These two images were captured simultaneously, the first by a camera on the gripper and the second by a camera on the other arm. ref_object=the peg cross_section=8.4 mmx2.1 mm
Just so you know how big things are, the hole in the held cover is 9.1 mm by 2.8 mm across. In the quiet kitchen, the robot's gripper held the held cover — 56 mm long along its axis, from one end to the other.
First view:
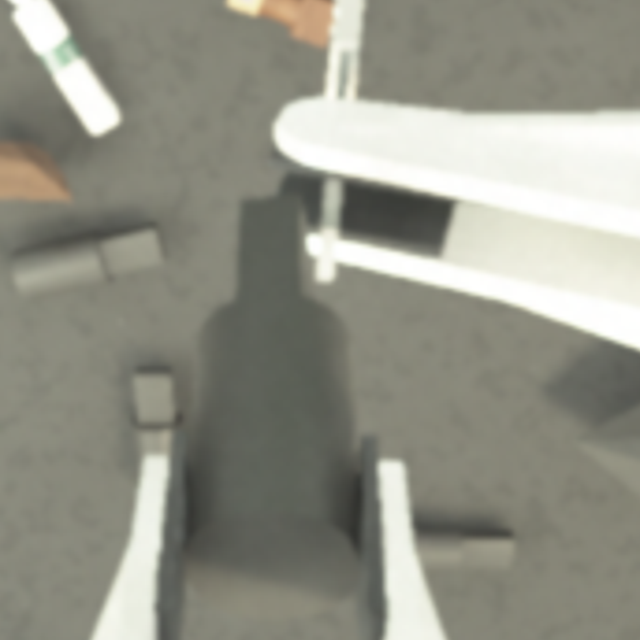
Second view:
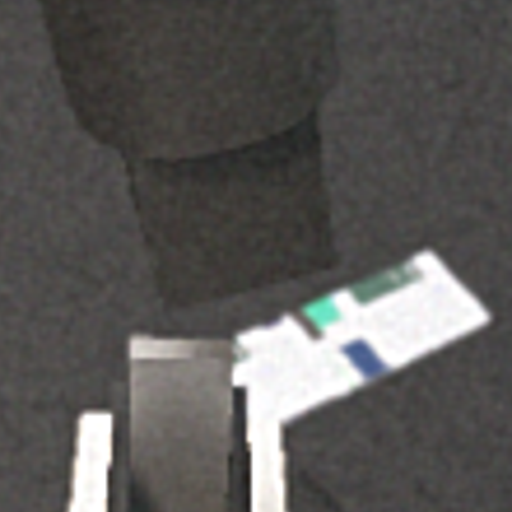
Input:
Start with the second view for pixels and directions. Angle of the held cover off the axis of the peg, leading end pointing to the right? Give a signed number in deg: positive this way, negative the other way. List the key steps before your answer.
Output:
Leading end at [240, 255]
20 mm back along its center line: [205, 79]
If it were straight, that would be at [251, 64]
The difference has a component of 45.2 px to the left
At about 13.65 px/mm, that's 45.2 / 13.65 = 3.3 mm
Its back end leans asin(3.3 / 20) = 9° that way, so its leading end points to the right
So: 9
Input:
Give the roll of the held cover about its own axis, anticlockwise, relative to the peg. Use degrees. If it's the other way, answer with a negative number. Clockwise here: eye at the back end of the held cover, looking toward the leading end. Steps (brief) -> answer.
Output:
Across its leading end, its midline runs from [154, 279] to [326, 232]
Matched to the peg, that would run from [152, 264] to [329, 247]
So it's rolled about 13° anticlockwise
So: 13
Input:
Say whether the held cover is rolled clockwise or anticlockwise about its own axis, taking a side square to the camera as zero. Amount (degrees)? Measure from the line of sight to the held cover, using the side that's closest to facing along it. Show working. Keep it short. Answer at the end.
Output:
Across its leading end, its midline runs from [154, 279] to [326, 232]
Square to the camera, that would run from [152, 273] to [327, 238]
So it's rolled about 5° anticlockwise
So: 5 degrees anticlockwise
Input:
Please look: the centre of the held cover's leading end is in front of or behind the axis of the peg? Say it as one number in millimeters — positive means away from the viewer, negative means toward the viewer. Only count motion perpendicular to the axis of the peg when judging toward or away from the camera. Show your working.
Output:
The second view: leading end at [240, 255], peg at [182, 348]
The first view: leading end at [278, 236], peg at [327, 254]
Let g be the gap along the axis, d the offset away from the second view's camera, and s the offset to the right in the second view
s ≈ 4.4 mm
In the second view it looks 7.7 mm out along the axis: 0.66 g + 0.75 d - 0.02 s = 7.7
In the first view it looks -6.9 mm across the axis (right is positive): -1.0 d + 0.05 s = -6.9
Solving: g = 3.7 mm, d = 7.1 mm
So: 7.1
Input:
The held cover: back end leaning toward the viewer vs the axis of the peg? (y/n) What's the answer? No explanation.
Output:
Yes
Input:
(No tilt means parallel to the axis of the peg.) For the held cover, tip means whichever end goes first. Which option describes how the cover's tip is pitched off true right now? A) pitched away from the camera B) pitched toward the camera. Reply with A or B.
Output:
A
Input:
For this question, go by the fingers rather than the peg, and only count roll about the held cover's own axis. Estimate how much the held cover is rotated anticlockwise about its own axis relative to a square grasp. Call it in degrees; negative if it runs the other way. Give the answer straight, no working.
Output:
10
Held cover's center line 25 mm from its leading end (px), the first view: [275, 367]
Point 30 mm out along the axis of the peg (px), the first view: [316, 382]
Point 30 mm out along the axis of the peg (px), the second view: [189, 57]
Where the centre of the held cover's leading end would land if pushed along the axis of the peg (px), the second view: [238, 287]
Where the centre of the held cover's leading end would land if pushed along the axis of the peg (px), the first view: [280, 222]
